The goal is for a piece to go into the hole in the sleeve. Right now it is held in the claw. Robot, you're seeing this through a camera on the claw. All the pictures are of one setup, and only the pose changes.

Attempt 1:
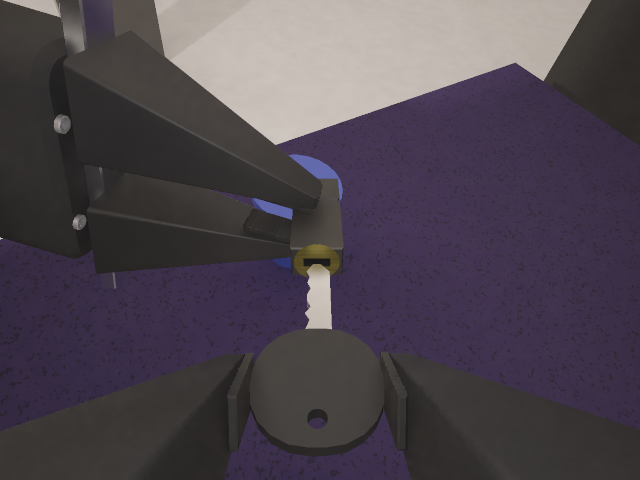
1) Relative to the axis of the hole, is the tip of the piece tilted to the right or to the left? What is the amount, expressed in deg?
0.0°
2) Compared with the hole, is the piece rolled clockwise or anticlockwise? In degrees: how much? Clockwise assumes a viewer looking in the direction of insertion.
0.0°
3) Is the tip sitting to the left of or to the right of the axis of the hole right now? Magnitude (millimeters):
0 mm
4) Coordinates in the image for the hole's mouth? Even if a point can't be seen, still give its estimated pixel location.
[316, 262]

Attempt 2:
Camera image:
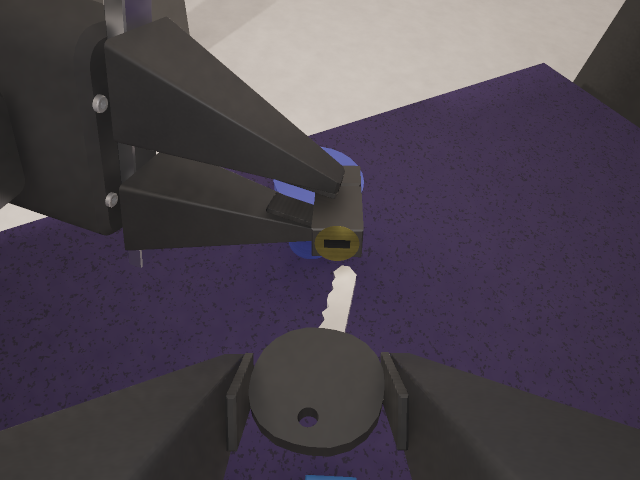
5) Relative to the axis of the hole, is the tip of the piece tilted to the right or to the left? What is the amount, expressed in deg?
9.1° right
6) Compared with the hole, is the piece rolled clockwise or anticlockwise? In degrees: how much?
0.5° anticlockwise
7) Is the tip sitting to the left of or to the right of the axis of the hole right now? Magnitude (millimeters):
2 mm right
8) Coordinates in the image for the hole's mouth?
[336, 243]

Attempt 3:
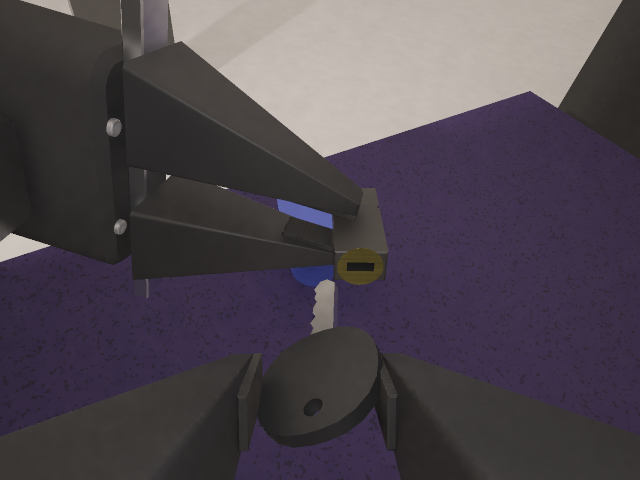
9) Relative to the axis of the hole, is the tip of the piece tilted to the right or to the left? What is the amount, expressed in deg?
1.6° right
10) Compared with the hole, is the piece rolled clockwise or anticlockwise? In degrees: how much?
25.4° anticlockwise
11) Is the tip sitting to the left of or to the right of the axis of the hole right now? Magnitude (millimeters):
10 mm left
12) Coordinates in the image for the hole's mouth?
[360, 266]
